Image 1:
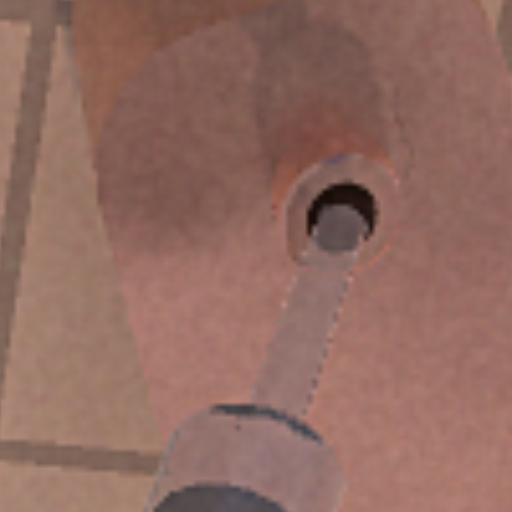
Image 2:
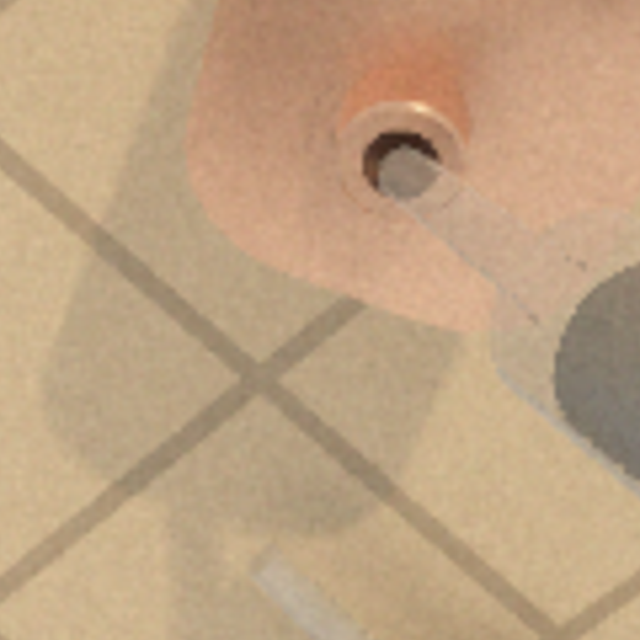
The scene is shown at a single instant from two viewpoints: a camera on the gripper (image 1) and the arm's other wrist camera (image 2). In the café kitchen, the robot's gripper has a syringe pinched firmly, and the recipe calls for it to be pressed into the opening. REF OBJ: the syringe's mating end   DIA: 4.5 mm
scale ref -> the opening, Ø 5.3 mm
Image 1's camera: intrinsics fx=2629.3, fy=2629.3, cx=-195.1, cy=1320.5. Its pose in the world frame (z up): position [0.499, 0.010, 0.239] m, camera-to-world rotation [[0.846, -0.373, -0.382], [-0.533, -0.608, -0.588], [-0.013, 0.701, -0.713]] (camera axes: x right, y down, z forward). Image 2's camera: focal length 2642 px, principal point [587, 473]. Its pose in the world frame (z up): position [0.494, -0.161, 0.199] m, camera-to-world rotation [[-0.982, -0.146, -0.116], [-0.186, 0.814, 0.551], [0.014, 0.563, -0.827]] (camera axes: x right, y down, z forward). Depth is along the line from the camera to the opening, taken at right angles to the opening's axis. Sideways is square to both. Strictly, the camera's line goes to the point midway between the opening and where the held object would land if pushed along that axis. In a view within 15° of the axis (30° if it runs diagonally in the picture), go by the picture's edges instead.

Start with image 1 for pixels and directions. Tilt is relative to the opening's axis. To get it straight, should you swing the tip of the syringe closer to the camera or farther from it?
farther
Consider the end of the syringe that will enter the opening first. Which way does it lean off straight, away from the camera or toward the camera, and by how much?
Toward the camera, 14°
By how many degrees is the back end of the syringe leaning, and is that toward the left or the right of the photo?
27°, toward the left.
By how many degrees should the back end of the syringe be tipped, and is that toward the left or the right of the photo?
27°, toward the right.
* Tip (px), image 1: [341, 224]
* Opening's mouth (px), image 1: [341, 218]
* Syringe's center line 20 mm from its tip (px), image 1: [270, 427]
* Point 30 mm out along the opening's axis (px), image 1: [401, 397]
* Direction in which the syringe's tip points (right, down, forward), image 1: [0.33, -0.88, 0.35]
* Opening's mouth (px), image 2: [401, 164]
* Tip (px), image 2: [402, 172]
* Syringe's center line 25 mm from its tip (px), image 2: [589, 315]
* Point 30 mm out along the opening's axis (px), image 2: [378, 404]
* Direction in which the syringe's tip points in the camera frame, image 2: [-0.51, -0.43, 0.75]
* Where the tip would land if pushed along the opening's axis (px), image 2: [402, 165]
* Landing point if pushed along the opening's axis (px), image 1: [340, 218]
